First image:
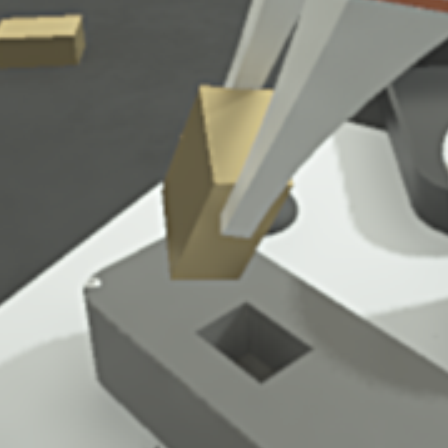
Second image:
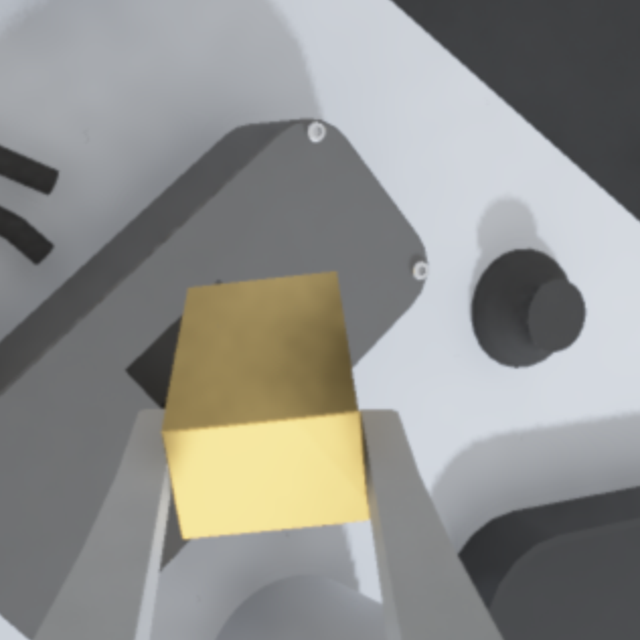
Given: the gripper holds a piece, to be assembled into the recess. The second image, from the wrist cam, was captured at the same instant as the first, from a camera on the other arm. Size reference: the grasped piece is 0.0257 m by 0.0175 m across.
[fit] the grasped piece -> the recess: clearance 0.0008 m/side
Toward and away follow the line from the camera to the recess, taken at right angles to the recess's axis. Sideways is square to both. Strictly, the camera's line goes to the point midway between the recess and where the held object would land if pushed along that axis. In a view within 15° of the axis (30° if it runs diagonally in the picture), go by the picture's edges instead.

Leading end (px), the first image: (198, 234)
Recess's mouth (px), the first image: (253, 340)
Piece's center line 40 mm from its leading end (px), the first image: (241, 143)
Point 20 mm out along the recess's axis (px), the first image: (250, 281)
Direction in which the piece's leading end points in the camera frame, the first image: [-0.25, 0.59, 0.77]
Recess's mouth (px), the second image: (200, 355)
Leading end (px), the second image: (268, 323)
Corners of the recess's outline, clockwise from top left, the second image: (124, 370), (218, 278), (272, 341), (183, 432)
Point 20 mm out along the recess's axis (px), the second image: (236, 375)
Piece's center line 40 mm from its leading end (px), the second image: (268, 461)
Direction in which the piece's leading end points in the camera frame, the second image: [0.00, -0.39, 0.92]
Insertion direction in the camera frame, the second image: [-0.40, -0.08, 0.91]
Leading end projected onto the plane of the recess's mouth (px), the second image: (200, 297)
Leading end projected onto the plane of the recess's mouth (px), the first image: (207, 342)

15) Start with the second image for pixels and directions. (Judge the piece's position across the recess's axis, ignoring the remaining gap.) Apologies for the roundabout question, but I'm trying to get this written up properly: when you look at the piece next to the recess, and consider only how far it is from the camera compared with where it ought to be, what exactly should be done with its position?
Move it farther from the camera

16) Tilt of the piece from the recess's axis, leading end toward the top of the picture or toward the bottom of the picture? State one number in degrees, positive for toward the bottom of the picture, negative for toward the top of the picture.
-27

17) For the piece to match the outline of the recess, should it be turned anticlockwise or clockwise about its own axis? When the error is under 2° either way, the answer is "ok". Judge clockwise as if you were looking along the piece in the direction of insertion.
Anticlockwise

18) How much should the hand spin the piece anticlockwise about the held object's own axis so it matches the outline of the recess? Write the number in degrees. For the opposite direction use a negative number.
30

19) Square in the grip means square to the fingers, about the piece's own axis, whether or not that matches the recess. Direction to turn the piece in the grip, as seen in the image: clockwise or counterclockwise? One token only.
clockwise

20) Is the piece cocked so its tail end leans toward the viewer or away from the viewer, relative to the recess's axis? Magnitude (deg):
Toward, 13°

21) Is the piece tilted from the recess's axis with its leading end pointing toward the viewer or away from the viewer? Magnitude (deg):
Away, 13°

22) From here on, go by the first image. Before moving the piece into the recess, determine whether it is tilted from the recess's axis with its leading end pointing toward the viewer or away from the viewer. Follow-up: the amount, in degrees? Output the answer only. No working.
Away, 25°

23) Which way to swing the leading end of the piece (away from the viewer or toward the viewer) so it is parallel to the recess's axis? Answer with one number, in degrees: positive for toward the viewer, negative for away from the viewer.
25

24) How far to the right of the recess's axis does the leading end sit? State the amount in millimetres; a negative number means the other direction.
-12
